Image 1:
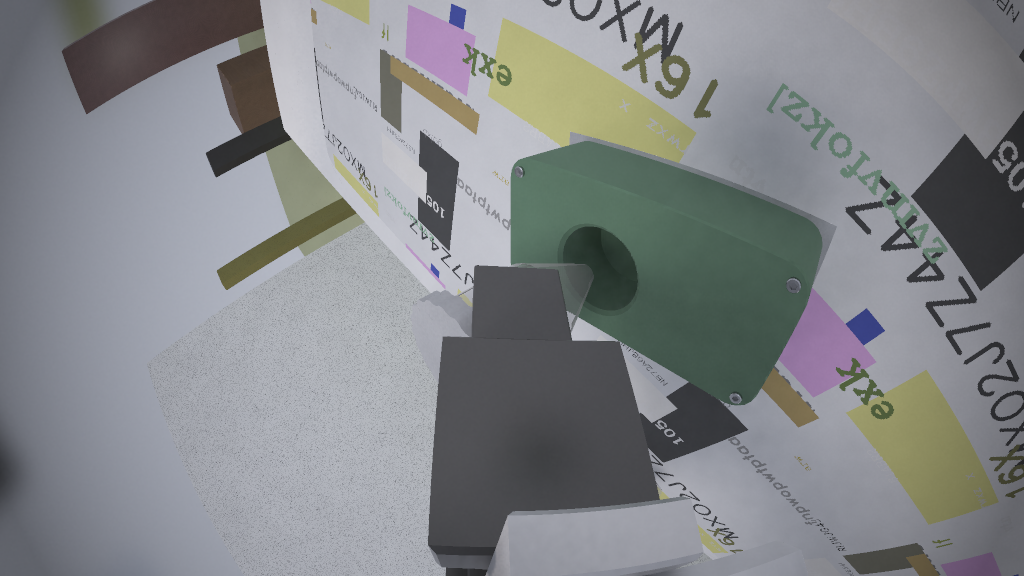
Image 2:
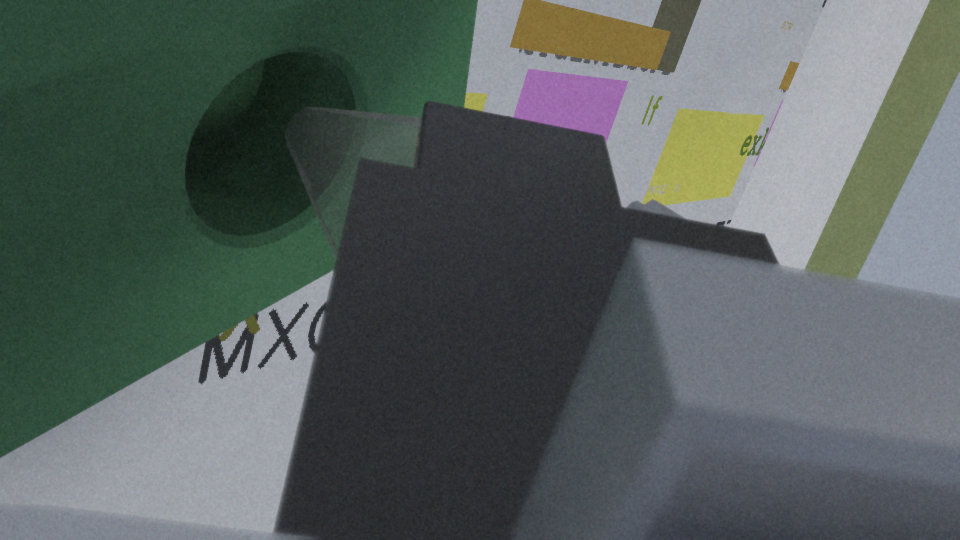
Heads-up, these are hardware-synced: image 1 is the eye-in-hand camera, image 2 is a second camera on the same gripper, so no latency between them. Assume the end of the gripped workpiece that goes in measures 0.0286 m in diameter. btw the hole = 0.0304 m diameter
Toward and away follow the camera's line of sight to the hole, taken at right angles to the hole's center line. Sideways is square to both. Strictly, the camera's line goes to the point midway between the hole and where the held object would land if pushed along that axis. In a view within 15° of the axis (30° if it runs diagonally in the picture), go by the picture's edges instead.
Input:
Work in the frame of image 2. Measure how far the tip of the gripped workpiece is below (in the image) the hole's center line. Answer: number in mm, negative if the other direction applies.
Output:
-4.8
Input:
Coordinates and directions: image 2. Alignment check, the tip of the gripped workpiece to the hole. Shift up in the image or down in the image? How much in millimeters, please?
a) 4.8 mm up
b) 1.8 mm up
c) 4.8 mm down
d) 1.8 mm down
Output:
c
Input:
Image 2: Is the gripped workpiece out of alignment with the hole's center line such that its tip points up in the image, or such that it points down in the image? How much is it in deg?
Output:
0°
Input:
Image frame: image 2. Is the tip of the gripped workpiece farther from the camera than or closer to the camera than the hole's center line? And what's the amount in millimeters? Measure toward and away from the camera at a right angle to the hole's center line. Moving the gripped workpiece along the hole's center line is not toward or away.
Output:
0.5 mm farther
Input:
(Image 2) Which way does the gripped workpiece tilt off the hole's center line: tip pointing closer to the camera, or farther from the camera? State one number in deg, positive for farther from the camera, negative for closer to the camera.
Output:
0
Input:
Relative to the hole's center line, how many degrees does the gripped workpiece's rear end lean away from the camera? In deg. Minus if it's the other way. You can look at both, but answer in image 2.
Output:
0
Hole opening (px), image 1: [595, 271]
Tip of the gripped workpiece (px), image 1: [585, 273]
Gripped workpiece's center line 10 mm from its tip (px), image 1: [566, 285]
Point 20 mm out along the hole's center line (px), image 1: [557, 297]
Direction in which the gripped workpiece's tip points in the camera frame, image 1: [0.71, -0.42, 0.57]
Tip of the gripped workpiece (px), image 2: [304, 128]
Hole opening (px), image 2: [282, 152]
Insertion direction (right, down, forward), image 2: [-0.72, -0.54, 0.43]
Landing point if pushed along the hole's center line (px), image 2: [304, 128]
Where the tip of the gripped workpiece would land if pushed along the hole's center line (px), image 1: [585, 273]
